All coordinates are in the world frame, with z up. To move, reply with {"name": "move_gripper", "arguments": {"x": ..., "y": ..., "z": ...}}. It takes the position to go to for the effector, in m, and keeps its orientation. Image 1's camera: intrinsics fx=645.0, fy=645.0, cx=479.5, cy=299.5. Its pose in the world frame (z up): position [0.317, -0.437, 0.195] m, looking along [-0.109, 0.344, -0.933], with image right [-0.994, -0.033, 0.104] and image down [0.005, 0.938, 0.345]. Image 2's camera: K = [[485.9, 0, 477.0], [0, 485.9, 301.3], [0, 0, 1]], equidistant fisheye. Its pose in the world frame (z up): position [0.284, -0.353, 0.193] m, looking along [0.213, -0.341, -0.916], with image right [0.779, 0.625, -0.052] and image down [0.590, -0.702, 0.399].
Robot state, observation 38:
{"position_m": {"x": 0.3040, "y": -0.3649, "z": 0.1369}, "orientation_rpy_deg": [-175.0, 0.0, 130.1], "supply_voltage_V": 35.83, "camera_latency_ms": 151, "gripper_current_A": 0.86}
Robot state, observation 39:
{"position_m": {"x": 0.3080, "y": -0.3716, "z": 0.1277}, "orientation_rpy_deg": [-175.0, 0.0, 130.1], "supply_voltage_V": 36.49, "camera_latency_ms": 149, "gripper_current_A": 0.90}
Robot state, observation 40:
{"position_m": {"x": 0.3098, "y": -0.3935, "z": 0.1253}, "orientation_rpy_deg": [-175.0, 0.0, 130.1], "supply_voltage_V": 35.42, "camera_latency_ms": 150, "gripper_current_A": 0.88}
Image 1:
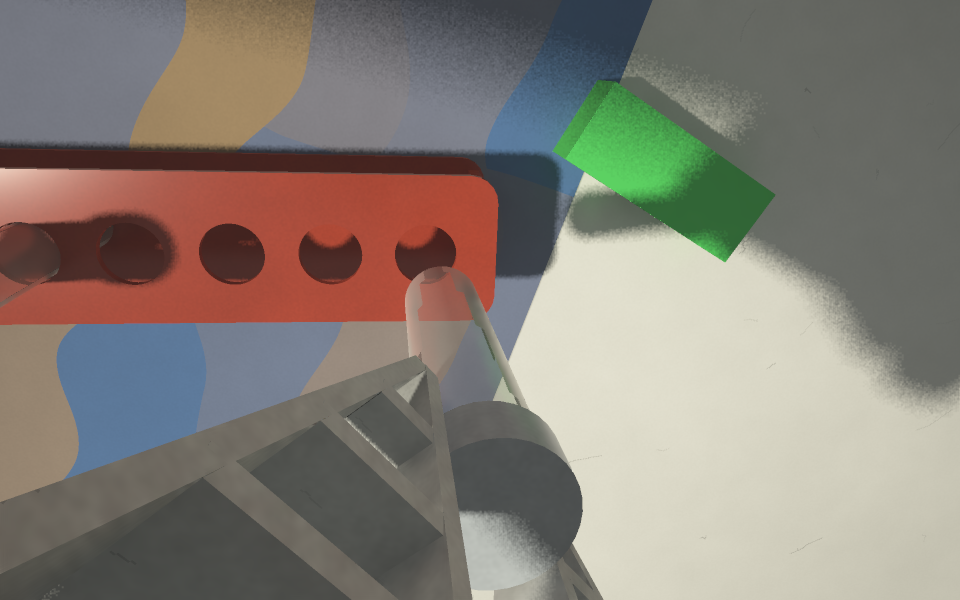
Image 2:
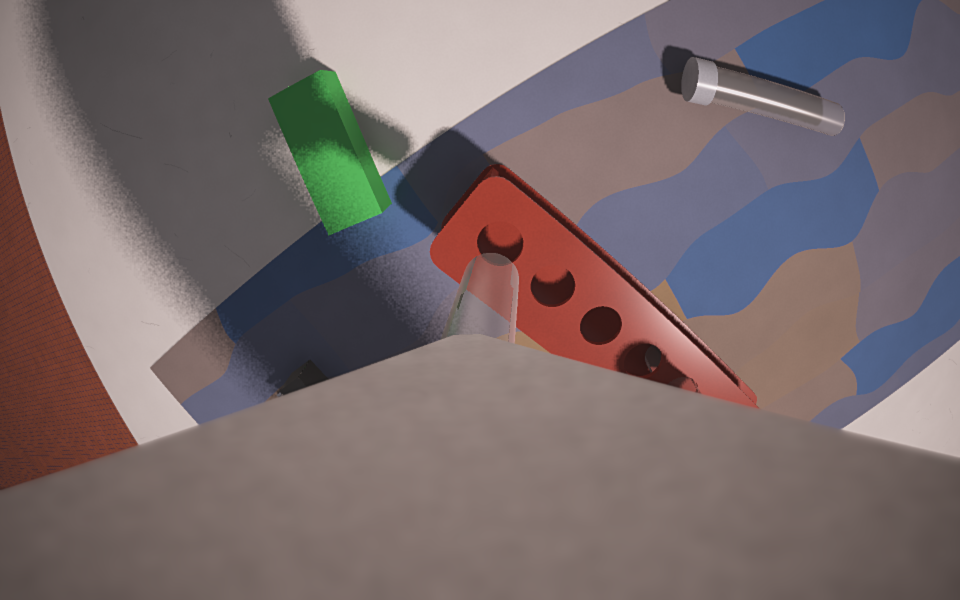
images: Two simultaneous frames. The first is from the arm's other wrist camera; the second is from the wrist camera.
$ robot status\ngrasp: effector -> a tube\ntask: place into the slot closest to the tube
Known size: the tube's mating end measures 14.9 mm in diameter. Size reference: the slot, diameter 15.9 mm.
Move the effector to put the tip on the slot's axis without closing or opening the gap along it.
{"name": "move_gripper", "arguments": {"x": 0.3120, "y": -0.3930, "z": 0.1253}}
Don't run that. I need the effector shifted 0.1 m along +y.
{"name": "move_gripper", "arguments": {"x": 0.3098, "y": -0.2935, "z": 0.1253}}
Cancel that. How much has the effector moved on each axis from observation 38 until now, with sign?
{"x": 0.0058, "y": -0.0286, "z": -0.0116}
